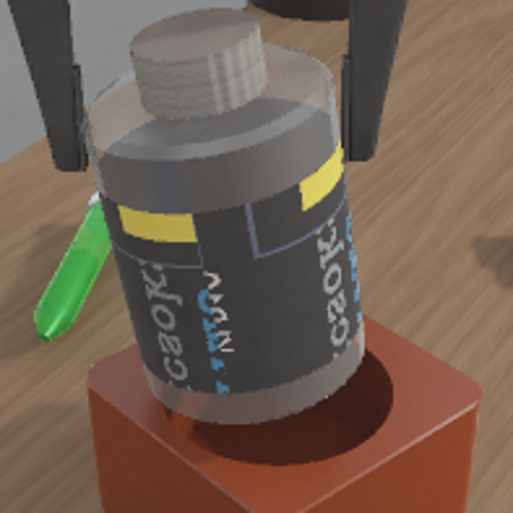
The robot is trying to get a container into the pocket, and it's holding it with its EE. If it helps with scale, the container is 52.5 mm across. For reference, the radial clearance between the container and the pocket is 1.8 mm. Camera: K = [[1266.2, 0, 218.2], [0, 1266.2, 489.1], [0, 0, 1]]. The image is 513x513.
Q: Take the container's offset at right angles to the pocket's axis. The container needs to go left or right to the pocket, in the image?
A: Right
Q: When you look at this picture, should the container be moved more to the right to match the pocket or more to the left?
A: right
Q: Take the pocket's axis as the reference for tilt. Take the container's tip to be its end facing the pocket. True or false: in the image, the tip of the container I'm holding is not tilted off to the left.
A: True
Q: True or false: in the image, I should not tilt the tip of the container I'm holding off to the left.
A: False
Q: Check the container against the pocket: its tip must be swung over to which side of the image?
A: Left
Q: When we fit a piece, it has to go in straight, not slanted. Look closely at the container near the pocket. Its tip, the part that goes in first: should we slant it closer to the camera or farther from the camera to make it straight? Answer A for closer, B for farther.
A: B
